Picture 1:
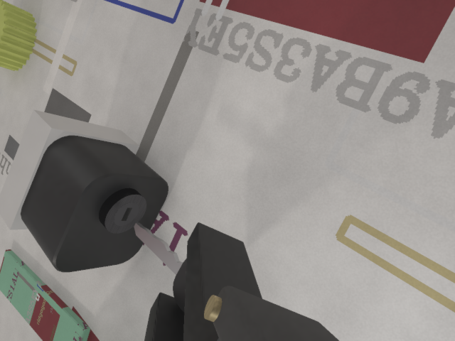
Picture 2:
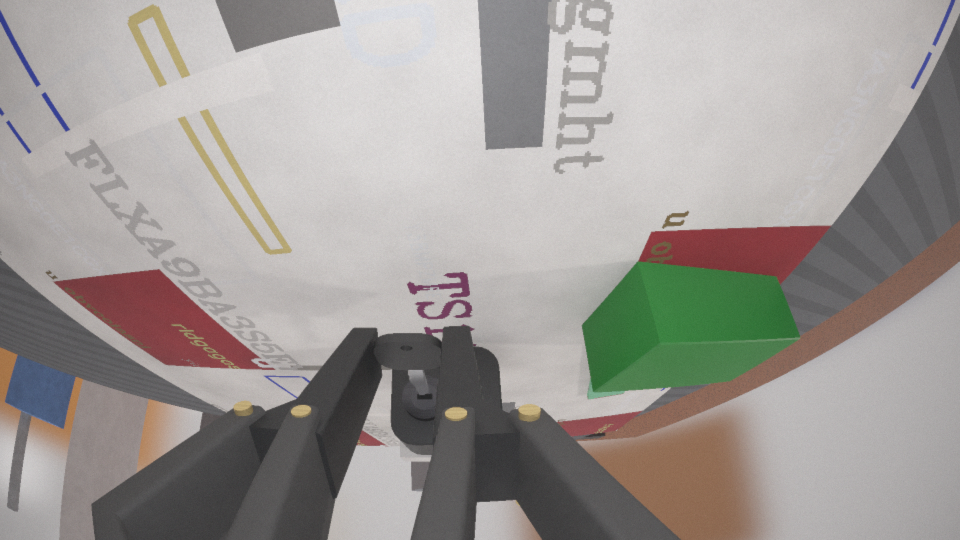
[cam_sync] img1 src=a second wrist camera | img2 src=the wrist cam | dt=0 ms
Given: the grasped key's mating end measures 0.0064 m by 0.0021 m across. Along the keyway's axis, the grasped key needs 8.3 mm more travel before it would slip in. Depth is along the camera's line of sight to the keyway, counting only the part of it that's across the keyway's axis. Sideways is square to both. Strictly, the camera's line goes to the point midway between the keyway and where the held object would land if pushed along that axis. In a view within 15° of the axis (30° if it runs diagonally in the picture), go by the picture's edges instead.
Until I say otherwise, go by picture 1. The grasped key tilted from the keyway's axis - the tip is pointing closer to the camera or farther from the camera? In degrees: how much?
3° closer

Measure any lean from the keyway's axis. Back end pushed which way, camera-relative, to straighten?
Toward the camera.

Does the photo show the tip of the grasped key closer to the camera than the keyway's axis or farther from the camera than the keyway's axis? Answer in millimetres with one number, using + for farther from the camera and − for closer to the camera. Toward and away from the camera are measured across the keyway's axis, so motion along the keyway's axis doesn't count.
-0.6

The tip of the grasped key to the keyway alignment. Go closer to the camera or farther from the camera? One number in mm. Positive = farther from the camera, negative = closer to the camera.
+0.6
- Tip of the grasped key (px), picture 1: (136, 224)
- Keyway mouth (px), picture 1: (126, 214)
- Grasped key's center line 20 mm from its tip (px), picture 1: (166, 253)
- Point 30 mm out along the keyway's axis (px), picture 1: (168, 257)
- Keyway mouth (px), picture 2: (424, 396)
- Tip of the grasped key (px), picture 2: (421, 392)
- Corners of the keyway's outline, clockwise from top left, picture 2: (416, 393), (432, 393), (432, 399), (416, 399)
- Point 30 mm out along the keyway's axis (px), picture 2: (416, 375)
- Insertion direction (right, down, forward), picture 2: [-0.02, 0.56, 0.83]
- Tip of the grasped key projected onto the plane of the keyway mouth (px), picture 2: (423, 397)
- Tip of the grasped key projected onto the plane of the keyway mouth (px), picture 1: (126, 213)
